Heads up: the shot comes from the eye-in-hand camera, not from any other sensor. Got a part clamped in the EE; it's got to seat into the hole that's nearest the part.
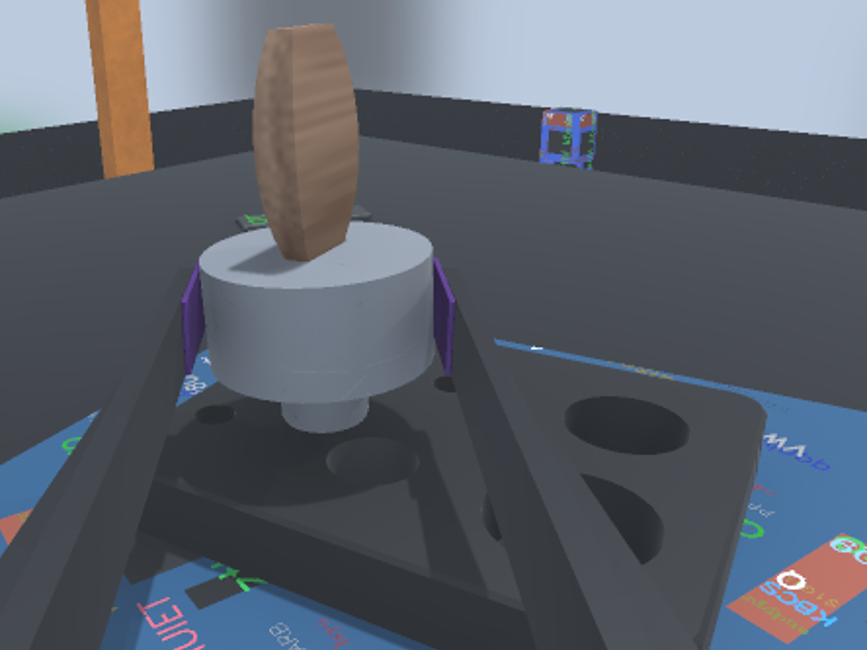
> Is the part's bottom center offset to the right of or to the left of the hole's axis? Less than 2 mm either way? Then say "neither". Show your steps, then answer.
Bottom at [325, 413], hole at [372, 460]
Gap along the axis ≈ 4.9 mm
Pushed straight in, it lands at [326, 436]
Its miss has a component of 46.3 px to the left
Scale that way ≈ 5.45 px/mm
Offset = 46.3 / 5.45 = 8.5 mm
=> Left

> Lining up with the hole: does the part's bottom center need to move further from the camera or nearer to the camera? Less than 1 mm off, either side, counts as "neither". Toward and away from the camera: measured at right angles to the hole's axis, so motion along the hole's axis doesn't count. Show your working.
Bottom at [325, 413], hole at [372, 460]
Gap along the axis ≈ 4.9 mm
Pushed straight in, it lands at [326, 436]
Its miss has a component of 24.0 px further from the camera
Scale that way ≈ 2.77 px/mm
Offset = 24.0 / 2.77 = 8.7 mm
=> Nearer

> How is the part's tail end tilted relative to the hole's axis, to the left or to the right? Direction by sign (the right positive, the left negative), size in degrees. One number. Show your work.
Bottom at [325, 413]
50 mm back along its center line: [308, 144]
If it were straight, that would be at [319, 145]
The difference has a component of 11.3 px to the left
At about 6.0 px/mm, that's 11.3 / 6.0 = 1.9 mm
Its tail end leans asin(1.9 / 50) = 2° that way, so its bottom points to the right
=> -2

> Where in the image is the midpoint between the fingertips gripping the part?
[318, 290]

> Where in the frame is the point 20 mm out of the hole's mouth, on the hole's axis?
[372, 357]

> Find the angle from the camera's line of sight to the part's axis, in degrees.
63

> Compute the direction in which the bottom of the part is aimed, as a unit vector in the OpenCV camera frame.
[0.06, 0.94, 0.34]

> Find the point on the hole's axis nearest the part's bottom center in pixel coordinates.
[372, 436]
